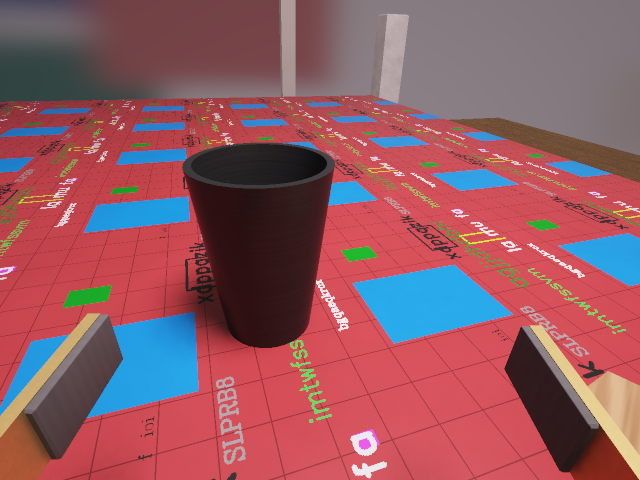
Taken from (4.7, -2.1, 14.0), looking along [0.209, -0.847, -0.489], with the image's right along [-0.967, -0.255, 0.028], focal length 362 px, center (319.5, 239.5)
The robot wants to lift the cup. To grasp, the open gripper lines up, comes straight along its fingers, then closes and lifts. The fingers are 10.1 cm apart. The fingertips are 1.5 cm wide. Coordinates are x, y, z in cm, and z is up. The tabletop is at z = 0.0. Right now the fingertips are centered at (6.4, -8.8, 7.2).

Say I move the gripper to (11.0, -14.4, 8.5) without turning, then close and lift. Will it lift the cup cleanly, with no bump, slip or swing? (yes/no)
no

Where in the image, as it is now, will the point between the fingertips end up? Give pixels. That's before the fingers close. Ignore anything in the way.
(241, 193)

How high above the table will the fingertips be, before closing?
8.5 cm

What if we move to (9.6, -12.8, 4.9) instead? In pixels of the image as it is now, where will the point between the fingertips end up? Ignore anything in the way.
(263, 295)

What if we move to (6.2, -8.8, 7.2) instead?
(324, 344)
